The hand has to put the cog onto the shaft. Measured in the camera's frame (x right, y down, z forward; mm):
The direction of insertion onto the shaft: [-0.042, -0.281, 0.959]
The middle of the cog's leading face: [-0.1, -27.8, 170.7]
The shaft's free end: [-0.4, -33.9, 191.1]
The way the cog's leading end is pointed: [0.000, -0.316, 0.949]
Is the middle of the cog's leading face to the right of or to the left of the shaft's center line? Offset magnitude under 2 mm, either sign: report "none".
none
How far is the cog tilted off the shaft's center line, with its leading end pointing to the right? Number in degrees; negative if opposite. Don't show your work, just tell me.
2.4
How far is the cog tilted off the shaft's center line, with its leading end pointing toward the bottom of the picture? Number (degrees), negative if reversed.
-2.1
